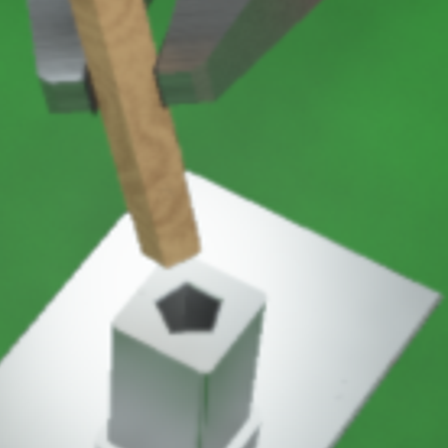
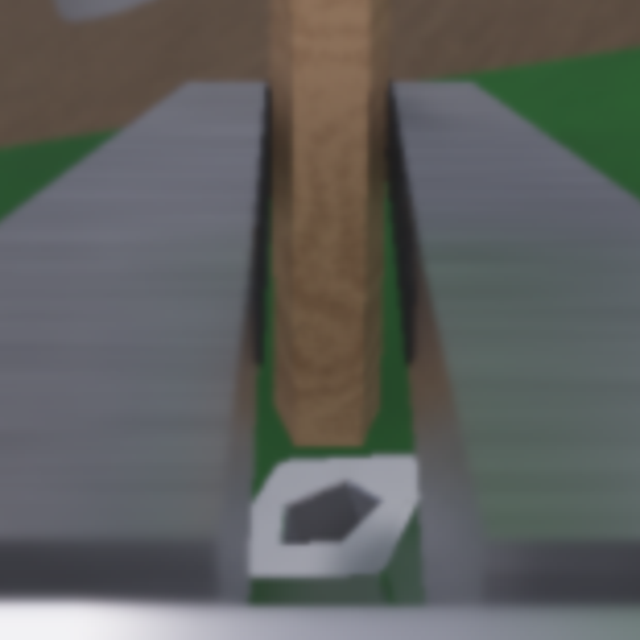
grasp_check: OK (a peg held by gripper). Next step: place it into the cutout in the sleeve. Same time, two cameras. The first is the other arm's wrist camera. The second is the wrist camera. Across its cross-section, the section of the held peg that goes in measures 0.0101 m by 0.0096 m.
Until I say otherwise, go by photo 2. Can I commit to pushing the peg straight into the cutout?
No. Swing the peg's upper end 14.9 degrees to the left and 11.5 degrees further from the camera, pivoting on its lower end. Roll it 20.4 degrees clockwise, as seen from its upper end. Move the peg 3.0 mm to the left and 2.5 mm further from the camera. Then guide it straight in.

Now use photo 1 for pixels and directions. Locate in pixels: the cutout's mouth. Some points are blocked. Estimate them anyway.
[189, 309]

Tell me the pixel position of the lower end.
[174, 249]

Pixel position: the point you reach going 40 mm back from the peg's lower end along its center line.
[116, 25]

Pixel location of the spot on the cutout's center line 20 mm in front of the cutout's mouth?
[197, 224]

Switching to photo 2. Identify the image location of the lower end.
[327, 421]

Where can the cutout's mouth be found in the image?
[326, 513]

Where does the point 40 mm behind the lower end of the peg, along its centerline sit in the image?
[330, 39]

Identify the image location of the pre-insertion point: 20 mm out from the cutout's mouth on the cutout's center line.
[267, 340]

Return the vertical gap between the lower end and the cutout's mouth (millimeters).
11.1 mm

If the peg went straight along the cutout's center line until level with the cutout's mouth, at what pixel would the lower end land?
[359, 516]

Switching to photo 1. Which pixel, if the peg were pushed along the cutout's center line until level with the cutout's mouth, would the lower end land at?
[171, 295]

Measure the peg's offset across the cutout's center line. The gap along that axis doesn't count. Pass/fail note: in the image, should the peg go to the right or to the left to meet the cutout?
To the right

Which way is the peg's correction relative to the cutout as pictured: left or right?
Right
